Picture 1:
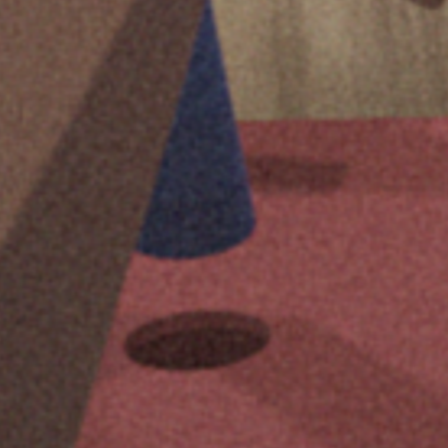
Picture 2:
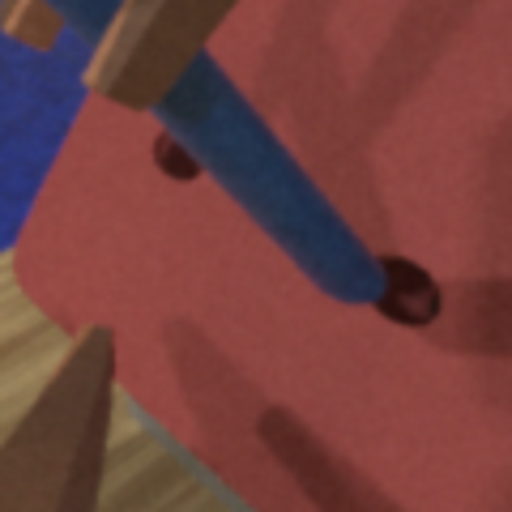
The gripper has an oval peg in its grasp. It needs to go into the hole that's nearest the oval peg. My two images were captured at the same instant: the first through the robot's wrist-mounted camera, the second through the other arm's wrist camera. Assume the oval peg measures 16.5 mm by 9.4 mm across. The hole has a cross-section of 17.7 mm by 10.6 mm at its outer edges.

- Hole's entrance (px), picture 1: [197, 339]
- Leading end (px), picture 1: [187, 225]
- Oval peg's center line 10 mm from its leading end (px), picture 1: [173, 171]
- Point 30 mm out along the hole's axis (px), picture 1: [174, 125]
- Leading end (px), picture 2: [343, 270]
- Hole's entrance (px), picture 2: [399, 289]
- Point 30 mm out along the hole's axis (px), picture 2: [289, 247]
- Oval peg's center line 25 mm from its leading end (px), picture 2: [266, 182]
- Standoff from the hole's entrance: 16.1 mm
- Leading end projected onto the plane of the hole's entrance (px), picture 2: [398, 291]
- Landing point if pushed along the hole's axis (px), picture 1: [199, 338]
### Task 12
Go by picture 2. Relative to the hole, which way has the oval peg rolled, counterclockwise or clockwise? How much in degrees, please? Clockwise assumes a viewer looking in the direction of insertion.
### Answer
1 degree clockwise
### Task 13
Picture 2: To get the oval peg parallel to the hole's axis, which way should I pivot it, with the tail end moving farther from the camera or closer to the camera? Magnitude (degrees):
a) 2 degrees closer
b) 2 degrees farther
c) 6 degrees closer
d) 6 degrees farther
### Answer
b
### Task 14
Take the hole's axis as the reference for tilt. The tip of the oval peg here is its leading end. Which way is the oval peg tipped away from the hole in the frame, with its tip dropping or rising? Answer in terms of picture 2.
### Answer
dropping
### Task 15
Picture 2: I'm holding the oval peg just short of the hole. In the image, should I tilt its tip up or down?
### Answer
Up
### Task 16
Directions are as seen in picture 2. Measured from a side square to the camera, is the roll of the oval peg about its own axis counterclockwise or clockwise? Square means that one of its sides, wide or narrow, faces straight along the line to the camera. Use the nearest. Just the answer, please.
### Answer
Counterclockwise
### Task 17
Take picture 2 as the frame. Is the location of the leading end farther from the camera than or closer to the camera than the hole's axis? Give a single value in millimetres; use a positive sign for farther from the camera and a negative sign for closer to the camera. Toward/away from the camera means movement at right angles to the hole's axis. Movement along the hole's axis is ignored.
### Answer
0.1
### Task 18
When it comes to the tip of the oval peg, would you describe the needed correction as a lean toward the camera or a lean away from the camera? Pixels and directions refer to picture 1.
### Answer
Toward
